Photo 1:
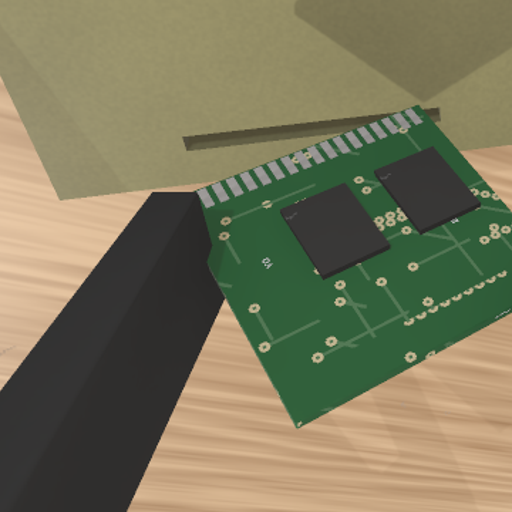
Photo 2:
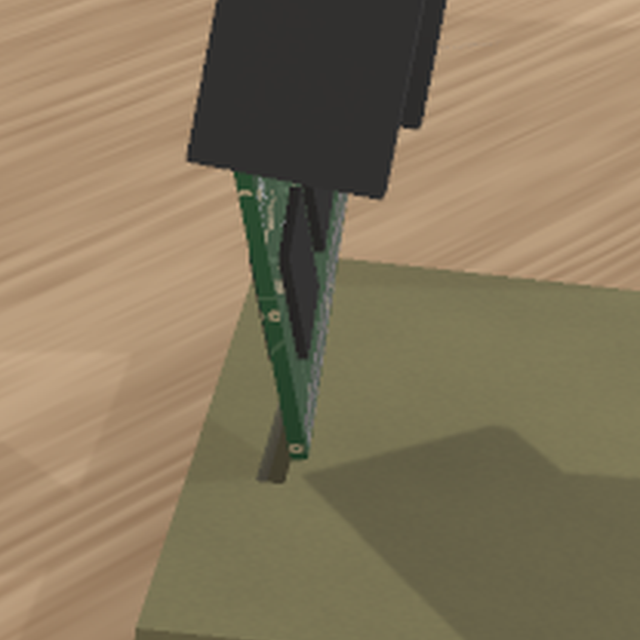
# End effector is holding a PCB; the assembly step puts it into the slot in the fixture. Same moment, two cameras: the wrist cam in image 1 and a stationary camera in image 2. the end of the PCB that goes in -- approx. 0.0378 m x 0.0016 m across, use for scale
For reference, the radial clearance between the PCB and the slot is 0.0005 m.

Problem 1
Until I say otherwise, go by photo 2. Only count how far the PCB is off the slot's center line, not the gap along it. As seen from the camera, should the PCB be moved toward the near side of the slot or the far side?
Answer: near
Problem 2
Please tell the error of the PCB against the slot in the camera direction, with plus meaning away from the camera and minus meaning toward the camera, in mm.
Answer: +1.2 mm
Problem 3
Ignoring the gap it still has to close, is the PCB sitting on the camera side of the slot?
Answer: No
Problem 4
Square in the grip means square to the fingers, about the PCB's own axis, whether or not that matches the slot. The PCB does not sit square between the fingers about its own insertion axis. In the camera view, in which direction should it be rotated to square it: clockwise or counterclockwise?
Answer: Counterclockwise
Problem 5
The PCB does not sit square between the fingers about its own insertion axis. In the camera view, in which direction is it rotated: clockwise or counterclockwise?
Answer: Clockwise
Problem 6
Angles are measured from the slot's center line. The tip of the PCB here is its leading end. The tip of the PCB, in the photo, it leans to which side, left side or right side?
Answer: right
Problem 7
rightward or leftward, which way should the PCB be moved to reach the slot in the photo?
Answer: leftward
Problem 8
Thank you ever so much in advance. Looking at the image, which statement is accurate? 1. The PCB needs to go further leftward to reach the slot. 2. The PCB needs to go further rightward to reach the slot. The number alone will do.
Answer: 1
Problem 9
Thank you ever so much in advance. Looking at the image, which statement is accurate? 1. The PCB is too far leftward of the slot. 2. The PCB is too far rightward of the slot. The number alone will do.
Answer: 2
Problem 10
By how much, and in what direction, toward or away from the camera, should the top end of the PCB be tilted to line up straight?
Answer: 23° away from the camera
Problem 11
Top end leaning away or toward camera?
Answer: toward
